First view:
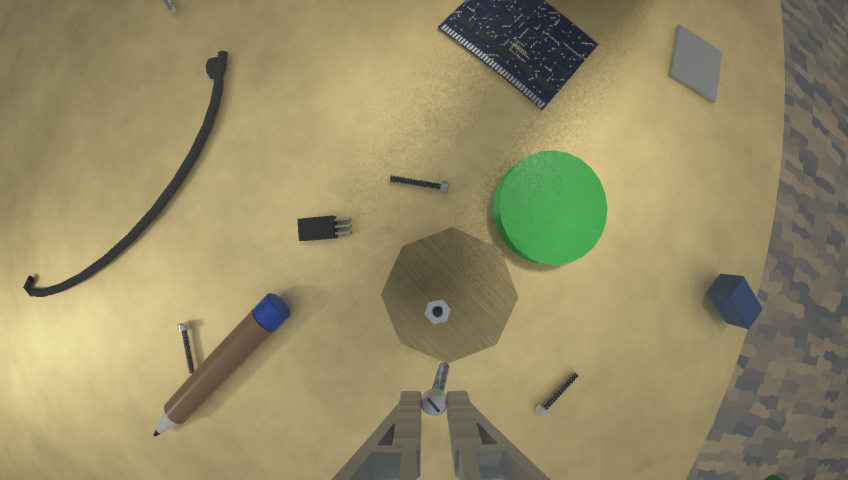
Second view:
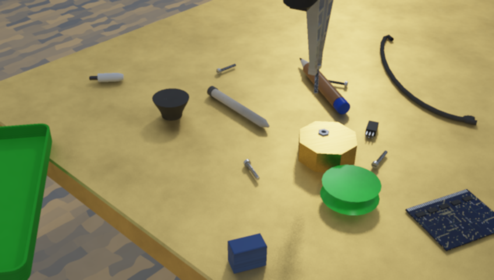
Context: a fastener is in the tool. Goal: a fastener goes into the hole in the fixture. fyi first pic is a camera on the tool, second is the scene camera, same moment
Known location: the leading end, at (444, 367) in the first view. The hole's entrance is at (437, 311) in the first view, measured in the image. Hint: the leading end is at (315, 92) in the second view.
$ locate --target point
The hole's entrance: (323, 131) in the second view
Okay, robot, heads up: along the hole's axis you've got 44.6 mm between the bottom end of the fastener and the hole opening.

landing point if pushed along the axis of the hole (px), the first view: (439, 337)
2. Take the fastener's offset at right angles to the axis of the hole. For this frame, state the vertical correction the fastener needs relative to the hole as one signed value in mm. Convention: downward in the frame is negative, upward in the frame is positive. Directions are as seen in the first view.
+12 mm
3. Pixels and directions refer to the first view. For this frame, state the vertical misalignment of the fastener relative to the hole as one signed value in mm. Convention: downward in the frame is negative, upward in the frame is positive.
-12 mm
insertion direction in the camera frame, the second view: [-0.01, 0.82, 0.57]
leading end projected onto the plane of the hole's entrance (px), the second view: (312, 129)
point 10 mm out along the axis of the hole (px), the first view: (438, 315)
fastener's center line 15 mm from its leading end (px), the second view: (316, 78)
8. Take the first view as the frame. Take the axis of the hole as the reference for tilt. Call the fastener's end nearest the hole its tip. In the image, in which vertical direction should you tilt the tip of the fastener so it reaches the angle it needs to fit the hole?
Down
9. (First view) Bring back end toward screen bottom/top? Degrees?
Toward screen top, 4°
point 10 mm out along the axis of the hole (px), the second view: (324, 123)
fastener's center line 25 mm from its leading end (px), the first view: (435, 397)
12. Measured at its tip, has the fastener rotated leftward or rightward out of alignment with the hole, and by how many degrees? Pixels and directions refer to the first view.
Rightward, 8°
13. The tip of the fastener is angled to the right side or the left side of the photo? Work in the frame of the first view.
It is angled to the right side.
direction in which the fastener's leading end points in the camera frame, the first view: [0.15, -0.08, 0.99]
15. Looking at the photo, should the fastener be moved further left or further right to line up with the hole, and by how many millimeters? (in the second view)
Further right, 12 mm
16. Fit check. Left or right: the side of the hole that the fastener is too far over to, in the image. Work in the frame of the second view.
Left
